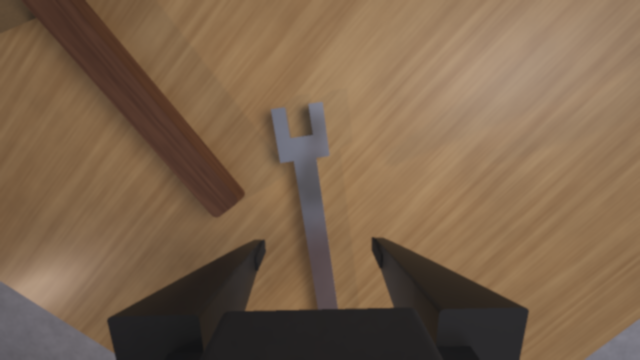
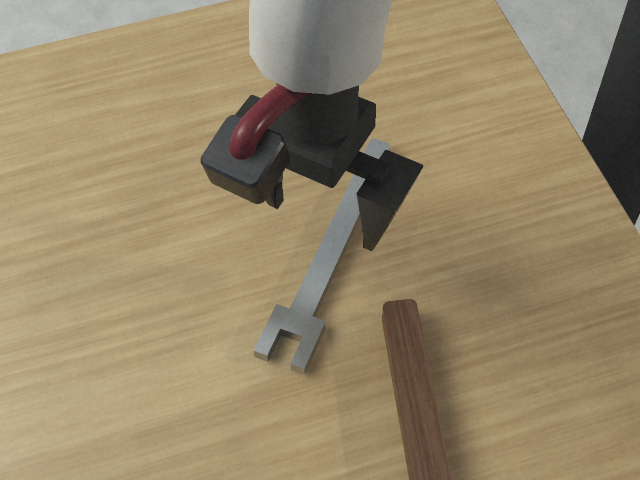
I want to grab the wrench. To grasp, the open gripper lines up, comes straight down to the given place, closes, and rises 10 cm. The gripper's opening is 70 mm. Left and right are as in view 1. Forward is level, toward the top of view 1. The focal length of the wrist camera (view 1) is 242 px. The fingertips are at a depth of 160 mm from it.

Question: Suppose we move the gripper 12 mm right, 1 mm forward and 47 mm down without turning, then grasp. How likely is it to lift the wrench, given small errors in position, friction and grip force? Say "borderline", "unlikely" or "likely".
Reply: likely
